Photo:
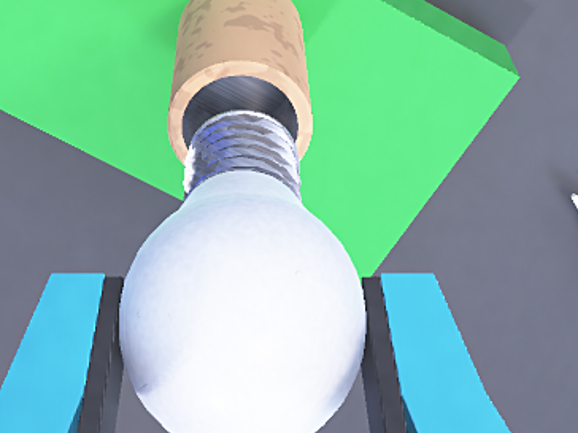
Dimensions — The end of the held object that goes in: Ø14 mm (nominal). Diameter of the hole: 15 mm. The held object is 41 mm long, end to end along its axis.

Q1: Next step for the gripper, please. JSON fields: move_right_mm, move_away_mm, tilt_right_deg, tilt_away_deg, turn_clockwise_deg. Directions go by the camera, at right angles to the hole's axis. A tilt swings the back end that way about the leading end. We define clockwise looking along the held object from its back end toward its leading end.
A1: {"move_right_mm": -0.3, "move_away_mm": -0.4, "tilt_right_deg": 0, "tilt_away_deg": 0, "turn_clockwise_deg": 0}
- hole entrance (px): (239, 127)
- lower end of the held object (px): (242, 155)
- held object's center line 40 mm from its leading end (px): (242, 399)
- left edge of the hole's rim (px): (181, 127)
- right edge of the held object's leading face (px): (296, 156)
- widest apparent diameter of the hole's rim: 117 px
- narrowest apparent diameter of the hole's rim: 102 px
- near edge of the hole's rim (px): (240, 75)
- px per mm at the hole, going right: 7.8
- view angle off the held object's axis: 32.1 degrees
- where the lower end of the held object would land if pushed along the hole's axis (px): (242, 130)
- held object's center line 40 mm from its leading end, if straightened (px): (242, 399)
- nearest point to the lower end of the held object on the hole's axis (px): (239, 153)
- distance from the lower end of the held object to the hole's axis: 1 mm
